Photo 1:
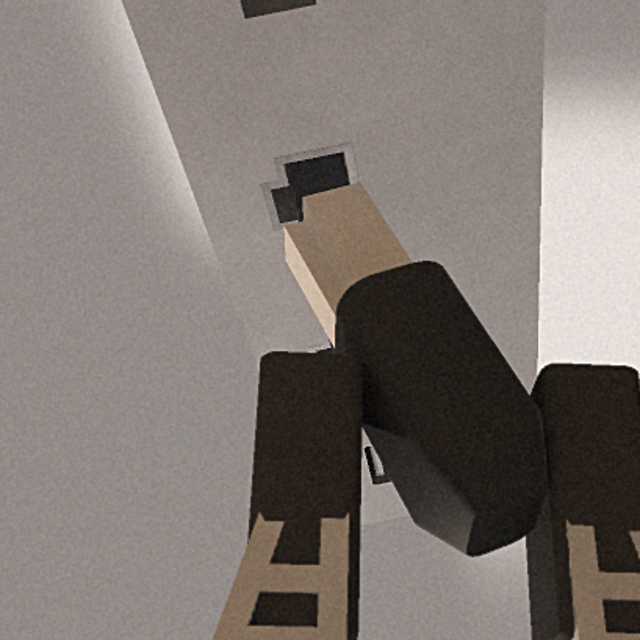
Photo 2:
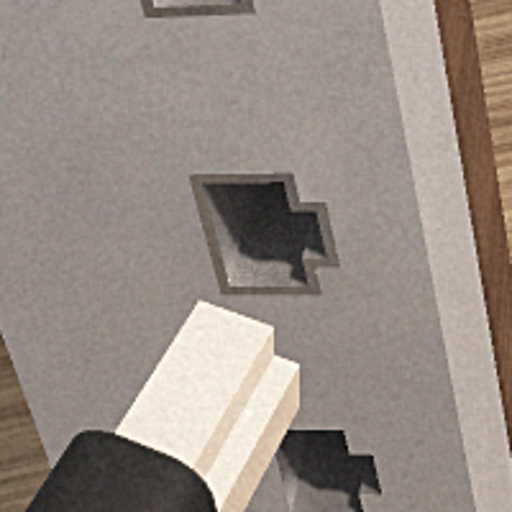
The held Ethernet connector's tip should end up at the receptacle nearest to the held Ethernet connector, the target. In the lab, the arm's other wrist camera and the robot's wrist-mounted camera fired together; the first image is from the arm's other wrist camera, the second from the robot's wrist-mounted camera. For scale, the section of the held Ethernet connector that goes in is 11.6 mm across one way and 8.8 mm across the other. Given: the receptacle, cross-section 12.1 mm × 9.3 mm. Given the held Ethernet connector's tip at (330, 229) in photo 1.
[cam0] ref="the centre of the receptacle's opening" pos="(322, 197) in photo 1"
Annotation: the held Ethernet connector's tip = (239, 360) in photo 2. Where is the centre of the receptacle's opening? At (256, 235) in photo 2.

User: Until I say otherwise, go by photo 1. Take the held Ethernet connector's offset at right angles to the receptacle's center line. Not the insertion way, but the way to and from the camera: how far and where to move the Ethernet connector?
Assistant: 4.1 mm farther from the camera
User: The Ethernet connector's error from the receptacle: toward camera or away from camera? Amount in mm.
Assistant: Toward camera, 4.1 mm.
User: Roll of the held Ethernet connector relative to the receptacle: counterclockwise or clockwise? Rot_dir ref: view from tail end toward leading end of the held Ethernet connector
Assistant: clockwise
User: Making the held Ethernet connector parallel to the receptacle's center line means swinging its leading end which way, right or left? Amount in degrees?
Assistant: right, 15°
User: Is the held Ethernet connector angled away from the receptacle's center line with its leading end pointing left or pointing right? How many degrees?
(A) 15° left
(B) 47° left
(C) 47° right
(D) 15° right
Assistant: A
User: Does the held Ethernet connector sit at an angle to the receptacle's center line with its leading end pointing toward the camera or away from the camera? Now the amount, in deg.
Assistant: toward, 1°
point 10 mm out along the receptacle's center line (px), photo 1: (334, 256)
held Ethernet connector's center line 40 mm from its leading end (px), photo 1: (502, 514)
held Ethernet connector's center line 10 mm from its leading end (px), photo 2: (181, 458)
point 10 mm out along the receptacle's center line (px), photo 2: (232, 327)
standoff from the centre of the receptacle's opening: 9.8 mm
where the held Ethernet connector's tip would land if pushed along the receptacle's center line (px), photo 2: (261, 270)
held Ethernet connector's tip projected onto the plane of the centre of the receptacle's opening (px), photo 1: (319, 170)
